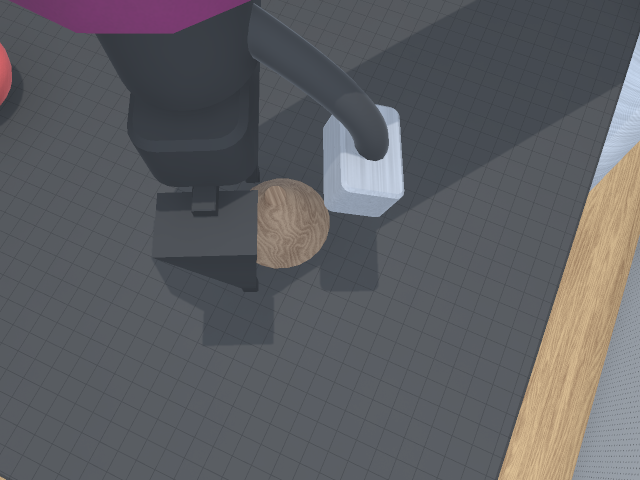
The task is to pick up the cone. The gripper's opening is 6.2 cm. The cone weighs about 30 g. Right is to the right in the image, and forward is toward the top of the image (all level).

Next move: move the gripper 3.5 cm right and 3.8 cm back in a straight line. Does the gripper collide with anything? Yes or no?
Yes
